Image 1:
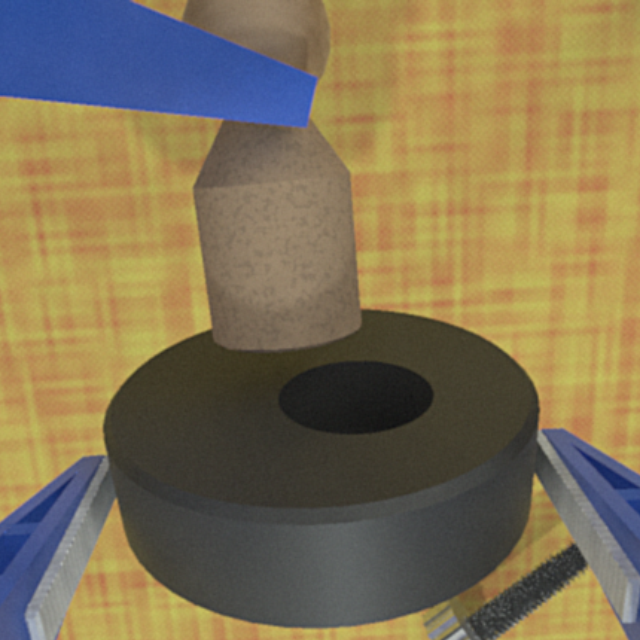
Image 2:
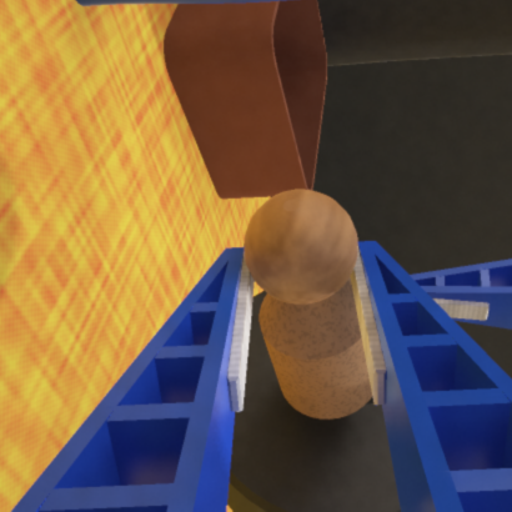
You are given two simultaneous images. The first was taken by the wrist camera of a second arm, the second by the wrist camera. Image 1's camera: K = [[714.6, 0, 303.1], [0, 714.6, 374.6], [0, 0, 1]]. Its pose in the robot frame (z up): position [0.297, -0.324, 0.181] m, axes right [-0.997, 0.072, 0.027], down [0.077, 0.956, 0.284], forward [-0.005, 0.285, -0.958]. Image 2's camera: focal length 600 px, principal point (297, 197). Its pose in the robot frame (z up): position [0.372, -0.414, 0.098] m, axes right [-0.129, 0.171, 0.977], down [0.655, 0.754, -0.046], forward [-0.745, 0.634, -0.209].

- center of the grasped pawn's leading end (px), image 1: (287, 332)
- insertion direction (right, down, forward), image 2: [0.00, 0.75, 0.66]
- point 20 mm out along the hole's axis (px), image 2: (362, 308)
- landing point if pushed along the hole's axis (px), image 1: (291, 381)
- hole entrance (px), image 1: (355, 394)
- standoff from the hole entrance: 8.3 mm
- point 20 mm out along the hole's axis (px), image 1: (350, 265)
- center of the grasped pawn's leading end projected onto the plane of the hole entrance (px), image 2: (328, 392)

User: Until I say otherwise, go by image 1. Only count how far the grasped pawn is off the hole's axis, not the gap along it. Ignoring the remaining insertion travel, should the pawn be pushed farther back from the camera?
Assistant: No.

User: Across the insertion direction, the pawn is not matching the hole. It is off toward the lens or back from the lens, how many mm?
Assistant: Back from the lens, 5.6 mm.

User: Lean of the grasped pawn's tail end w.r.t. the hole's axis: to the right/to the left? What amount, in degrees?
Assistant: left, 2°

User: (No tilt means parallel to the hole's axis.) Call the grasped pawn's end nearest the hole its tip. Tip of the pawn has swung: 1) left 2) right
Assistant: 2
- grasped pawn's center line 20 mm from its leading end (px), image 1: (273, 196)

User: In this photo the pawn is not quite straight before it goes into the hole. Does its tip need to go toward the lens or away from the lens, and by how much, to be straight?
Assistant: Away from the lens, 9°

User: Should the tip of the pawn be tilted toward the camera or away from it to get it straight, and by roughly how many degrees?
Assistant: Away from the camera, 9°
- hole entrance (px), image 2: (356, 360)
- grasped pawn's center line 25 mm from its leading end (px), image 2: (313, 301)
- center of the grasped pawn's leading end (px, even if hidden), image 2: (329, 372)

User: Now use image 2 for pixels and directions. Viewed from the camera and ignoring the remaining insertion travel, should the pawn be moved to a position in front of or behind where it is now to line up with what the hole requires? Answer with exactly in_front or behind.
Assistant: behind

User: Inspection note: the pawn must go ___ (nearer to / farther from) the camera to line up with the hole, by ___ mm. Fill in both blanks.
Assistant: Farther from, 9.4 mm
